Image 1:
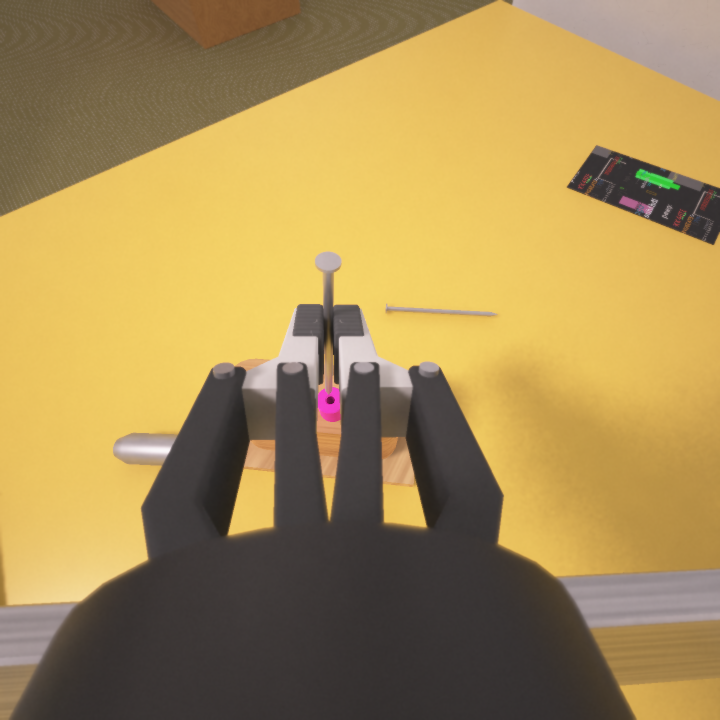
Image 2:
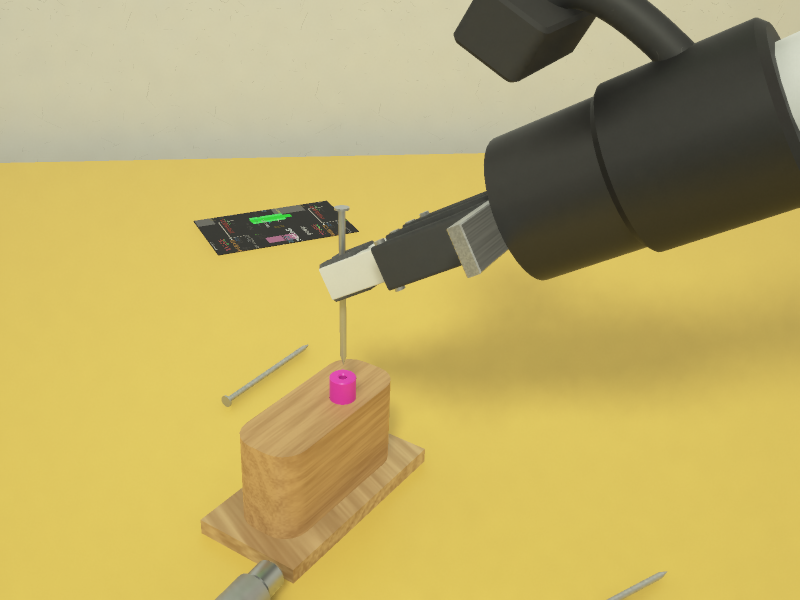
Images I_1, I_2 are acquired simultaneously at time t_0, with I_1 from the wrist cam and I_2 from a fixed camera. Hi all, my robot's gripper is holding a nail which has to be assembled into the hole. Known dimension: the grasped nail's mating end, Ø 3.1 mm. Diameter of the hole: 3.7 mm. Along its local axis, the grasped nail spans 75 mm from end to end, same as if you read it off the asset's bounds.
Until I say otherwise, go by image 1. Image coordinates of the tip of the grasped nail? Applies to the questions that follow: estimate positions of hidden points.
(328, 394)

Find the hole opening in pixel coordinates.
(330, 399)

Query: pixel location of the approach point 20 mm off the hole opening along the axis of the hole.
(324, 380)

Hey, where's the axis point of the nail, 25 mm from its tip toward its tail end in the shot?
(328, 363)

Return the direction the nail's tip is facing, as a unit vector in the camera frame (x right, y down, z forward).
[-0.07, 0.53, 0.85]

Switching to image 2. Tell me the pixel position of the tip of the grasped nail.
(343, 364)

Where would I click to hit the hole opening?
(342, 376)

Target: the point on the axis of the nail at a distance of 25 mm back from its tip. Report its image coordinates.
(342, 313)

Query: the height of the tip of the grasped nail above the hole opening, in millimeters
6.7

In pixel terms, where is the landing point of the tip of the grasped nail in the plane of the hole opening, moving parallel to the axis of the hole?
(343, 376)

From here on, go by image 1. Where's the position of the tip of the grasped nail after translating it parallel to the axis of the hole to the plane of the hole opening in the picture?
(330, 400)

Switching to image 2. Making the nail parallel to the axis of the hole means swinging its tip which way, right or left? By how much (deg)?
1.1° left

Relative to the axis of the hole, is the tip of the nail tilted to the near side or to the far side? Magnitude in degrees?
7.6° to the near side

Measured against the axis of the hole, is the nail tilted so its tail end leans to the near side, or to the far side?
far side
